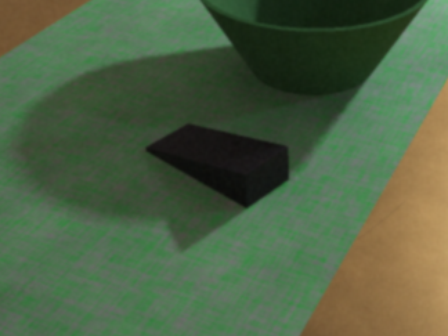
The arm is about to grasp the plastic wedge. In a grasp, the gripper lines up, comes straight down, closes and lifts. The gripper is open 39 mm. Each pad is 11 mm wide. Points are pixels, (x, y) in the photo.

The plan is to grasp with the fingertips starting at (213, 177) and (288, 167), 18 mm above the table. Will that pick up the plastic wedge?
No.
